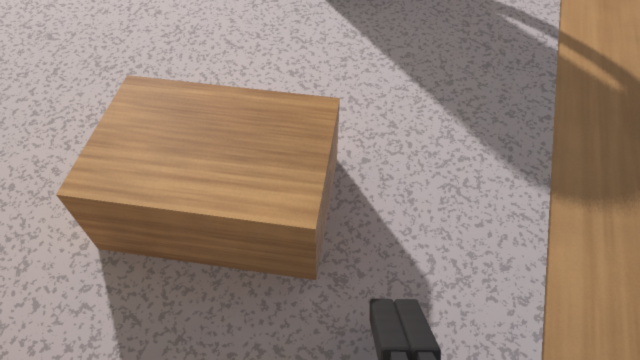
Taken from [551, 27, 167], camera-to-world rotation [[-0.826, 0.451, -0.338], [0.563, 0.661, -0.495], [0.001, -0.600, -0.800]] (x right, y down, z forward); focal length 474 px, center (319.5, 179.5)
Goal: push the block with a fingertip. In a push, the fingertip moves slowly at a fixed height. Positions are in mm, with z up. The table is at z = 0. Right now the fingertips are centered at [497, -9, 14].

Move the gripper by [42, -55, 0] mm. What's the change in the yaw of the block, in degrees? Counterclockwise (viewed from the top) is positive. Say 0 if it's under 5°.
0

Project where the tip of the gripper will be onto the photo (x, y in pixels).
[207, 250]
